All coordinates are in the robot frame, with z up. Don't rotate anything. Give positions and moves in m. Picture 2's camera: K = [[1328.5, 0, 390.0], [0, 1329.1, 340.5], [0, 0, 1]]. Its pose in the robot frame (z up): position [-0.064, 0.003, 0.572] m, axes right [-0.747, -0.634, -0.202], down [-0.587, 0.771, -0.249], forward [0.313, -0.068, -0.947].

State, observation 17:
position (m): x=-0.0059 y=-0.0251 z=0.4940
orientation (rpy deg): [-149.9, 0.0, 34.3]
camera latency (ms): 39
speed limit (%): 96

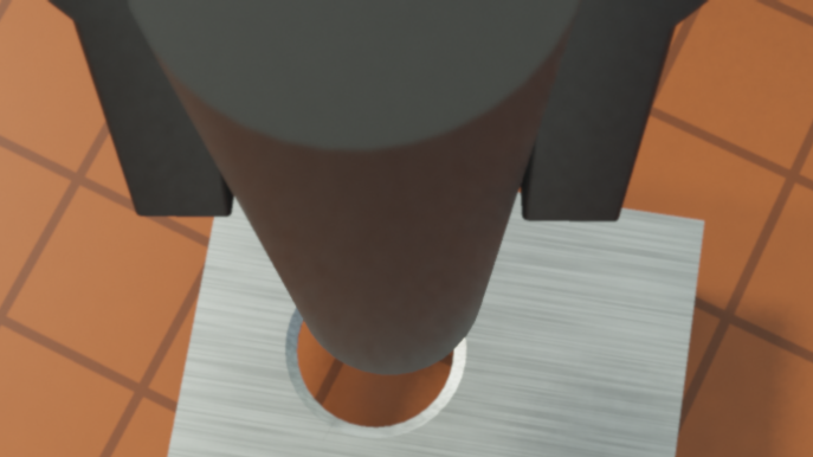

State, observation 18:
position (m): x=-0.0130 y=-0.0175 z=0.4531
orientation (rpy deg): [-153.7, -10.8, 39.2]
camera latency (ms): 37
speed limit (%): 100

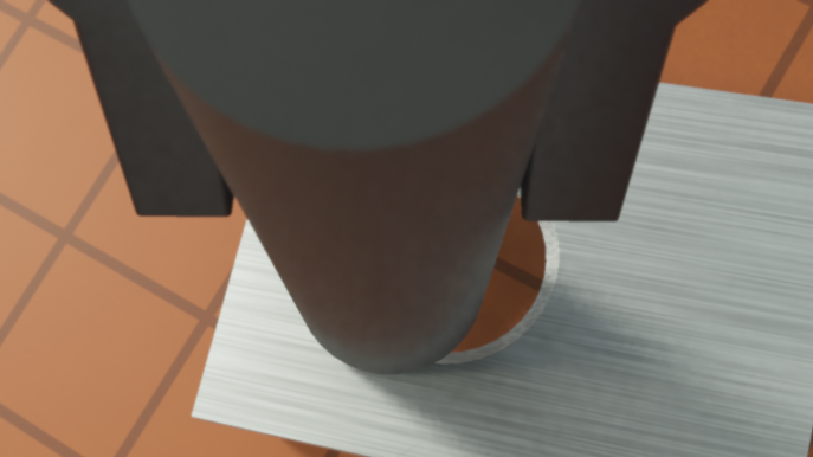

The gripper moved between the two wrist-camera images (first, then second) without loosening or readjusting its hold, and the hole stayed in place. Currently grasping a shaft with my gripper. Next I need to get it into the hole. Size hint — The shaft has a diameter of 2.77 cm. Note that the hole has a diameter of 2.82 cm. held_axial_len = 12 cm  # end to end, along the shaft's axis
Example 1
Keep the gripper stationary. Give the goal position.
x=-0.0130 y=-0.0175 z=0.4531

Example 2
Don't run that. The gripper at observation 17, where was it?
x=-0.0059 y=-0.0251 z=0.4940
